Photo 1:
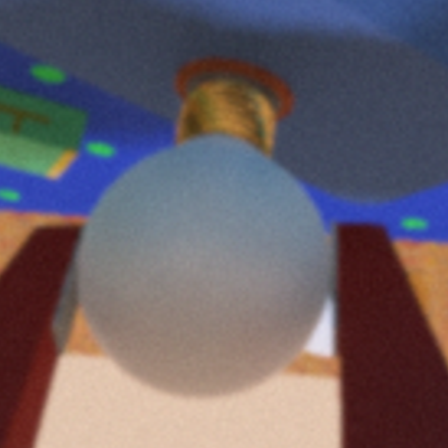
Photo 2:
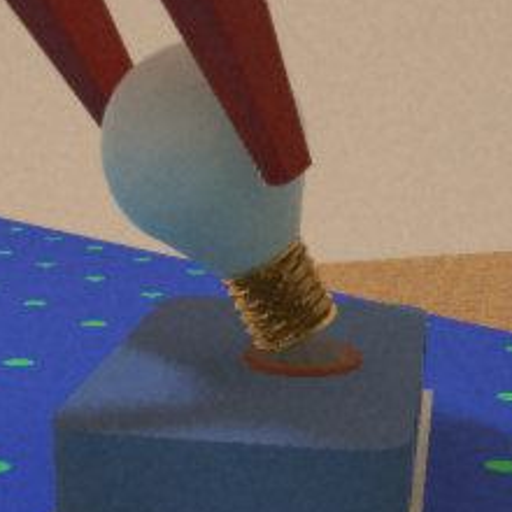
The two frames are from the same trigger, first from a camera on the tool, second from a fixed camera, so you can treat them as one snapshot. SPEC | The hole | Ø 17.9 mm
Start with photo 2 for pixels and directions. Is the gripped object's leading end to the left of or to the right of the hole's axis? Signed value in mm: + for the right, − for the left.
-1.0

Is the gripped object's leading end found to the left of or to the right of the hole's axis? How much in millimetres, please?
Left, 1.0 mm

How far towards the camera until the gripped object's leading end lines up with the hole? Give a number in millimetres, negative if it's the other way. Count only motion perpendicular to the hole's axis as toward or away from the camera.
-0.6

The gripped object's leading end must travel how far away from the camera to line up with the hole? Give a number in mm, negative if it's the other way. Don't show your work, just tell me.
0.6

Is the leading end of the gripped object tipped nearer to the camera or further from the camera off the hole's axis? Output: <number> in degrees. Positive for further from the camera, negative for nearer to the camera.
8

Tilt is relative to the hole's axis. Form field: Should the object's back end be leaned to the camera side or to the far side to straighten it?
The back end should be leaned 8° to the far side.

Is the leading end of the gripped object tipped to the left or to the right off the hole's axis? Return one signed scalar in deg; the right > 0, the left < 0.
27

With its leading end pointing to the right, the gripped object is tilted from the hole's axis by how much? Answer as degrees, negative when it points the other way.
27
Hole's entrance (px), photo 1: (233, 97)
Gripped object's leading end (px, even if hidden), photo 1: (227, 116)
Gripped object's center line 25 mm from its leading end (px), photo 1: (214, 207)
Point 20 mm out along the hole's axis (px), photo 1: (210, 196)
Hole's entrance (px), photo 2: (302, 353)
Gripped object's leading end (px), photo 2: (297, 329)
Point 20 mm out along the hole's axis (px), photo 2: (306, 247)
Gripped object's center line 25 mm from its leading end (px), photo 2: (238, 213)
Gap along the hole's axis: 4.7 mm
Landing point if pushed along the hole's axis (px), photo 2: (297, 353)
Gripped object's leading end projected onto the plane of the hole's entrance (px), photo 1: (232, 94)
